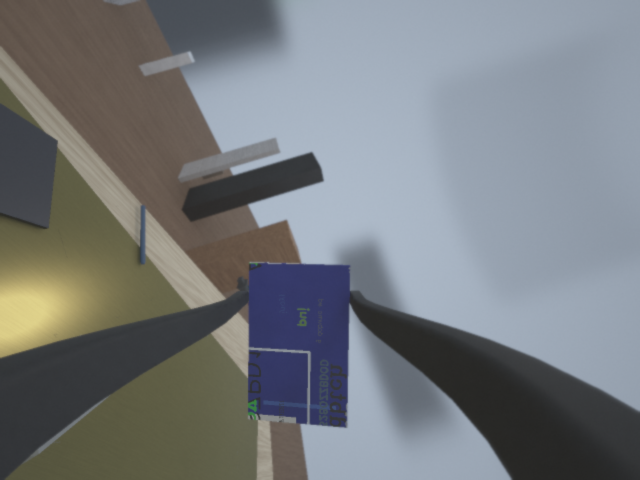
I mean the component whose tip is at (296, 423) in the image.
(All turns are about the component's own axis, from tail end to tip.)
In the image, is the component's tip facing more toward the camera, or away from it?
away
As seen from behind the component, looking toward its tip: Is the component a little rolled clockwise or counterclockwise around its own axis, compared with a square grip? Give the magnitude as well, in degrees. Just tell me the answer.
clockwise, 6 deg
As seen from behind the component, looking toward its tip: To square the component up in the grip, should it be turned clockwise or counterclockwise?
counterclockwise
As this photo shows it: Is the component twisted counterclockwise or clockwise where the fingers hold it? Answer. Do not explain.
clockwise
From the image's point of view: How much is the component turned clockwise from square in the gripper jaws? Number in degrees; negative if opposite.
6
